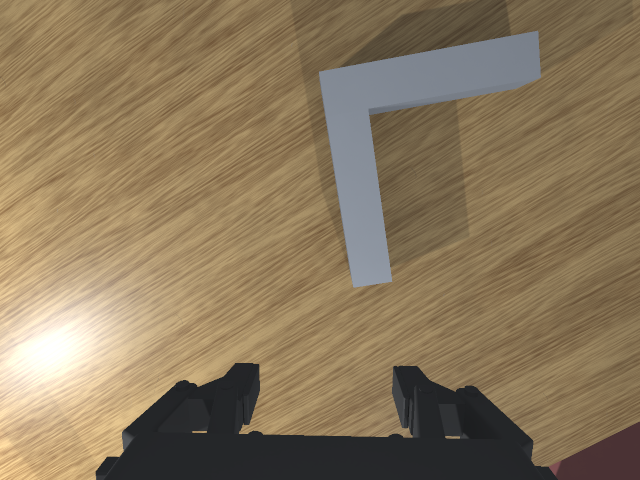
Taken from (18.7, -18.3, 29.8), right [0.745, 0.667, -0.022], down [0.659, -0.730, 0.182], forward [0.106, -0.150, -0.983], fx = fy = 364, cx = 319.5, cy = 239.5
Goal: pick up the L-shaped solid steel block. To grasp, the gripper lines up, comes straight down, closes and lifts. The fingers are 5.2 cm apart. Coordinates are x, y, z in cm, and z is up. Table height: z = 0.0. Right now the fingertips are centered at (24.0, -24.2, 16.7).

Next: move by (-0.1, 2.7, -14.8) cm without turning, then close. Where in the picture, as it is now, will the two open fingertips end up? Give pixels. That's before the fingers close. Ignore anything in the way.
(315, 248) and (382, 248)

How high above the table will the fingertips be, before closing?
2.0 cm

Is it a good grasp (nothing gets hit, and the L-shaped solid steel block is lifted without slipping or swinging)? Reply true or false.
false

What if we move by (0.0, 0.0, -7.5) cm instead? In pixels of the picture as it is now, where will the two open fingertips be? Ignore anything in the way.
(283, 307) and (370, 309)

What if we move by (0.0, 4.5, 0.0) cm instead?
(337, 295) and (477, 297)

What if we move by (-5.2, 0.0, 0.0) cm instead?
(156, 292) and (293, 294)

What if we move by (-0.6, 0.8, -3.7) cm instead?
(275, 315) and (381, 316)

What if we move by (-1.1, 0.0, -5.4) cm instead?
(263, 309) and (360, 310)

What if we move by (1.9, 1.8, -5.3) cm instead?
(327, 322) and (424, 323)

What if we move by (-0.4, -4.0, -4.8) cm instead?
(222, 373) and (318, 375)

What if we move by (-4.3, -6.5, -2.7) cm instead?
(115, 383) and (222, 385)
